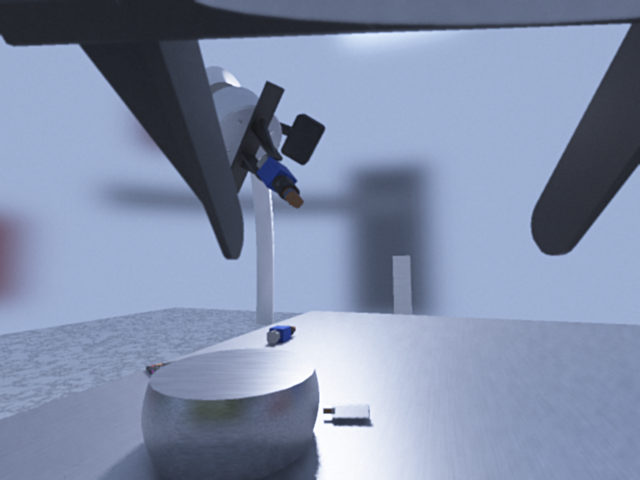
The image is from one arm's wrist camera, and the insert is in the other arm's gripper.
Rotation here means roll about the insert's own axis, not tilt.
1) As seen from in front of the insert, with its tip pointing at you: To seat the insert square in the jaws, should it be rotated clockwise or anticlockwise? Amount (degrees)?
16° anticlockwise
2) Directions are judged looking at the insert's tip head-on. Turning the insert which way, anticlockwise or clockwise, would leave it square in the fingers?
anticlockwise
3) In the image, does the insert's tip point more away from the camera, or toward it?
toward
